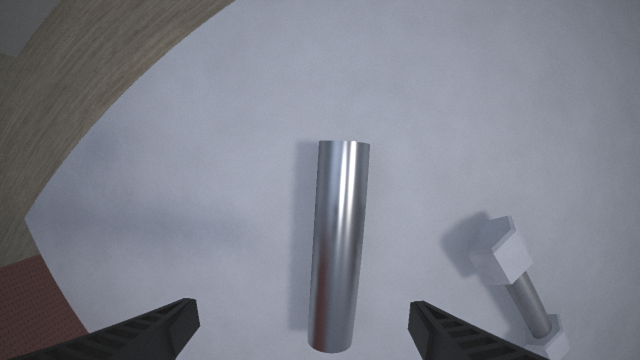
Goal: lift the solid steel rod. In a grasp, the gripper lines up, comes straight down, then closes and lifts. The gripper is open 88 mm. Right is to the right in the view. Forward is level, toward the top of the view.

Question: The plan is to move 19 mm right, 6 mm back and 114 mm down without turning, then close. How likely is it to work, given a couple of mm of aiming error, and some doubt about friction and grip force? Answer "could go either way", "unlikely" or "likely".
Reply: could go either way
